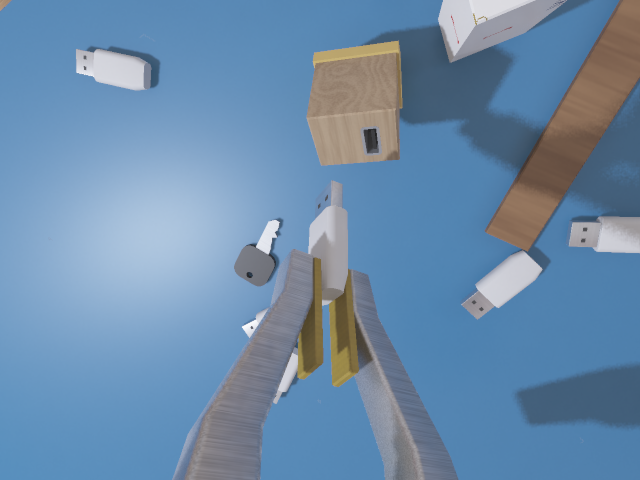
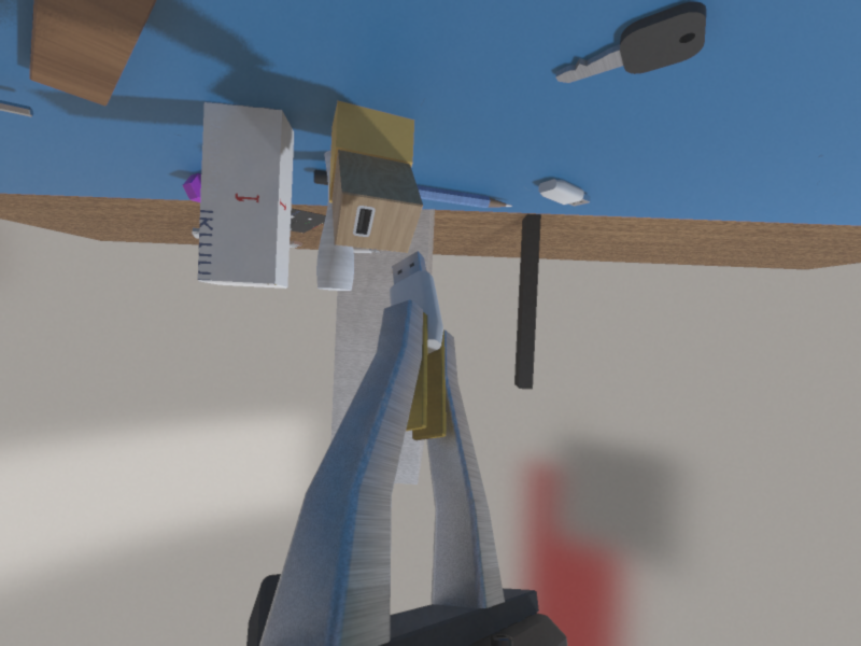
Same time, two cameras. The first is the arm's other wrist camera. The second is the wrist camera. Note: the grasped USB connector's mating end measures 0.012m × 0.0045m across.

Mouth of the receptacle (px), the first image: (371, 141)
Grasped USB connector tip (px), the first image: (328, 191)
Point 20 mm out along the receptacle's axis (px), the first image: (369, 182)
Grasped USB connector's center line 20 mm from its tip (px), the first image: (327, 238)
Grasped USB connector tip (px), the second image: (407, 261)
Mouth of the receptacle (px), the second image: (363, 221)
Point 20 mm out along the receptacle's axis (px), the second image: (368, 254)
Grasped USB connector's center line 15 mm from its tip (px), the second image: (412, 290)
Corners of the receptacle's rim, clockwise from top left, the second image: (360, 207), (372, 209), (367, 234), (355, 233)
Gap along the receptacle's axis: 22.3 mm
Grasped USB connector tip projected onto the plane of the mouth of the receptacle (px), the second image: (399, 225)
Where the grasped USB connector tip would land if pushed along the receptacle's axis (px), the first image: (333, 145)
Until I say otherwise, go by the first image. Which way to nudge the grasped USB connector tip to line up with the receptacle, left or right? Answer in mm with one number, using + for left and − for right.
-14.0
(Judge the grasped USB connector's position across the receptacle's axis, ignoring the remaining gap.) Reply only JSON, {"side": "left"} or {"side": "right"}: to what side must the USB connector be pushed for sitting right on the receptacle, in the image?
{"side": "right"}
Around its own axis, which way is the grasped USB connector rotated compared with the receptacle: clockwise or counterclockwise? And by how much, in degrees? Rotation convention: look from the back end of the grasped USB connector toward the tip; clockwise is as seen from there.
41° clockwise
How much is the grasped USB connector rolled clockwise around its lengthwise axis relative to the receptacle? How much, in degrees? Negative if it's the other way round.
41
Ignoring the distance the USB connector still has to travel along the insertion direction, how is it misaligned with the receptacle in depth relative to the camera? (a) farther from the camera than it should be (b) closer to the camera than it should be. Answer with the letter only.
a
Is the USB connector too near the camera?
No
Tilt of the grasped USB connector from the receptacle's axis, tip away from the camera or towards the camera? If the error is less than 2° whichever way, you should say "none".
none
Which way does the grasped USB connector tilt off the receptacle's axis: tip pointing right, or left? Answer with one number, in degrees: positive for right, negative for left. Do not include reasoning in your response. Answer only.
-4
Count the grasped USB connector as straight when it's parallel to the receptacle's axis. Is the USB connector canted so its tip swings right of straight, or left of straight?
Left
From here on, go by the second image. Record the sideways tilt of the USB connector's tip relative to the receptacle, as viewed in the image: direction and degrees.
Right, 4°
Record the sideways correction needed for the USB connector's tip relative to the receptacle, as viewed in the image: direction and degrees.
Left, 4°
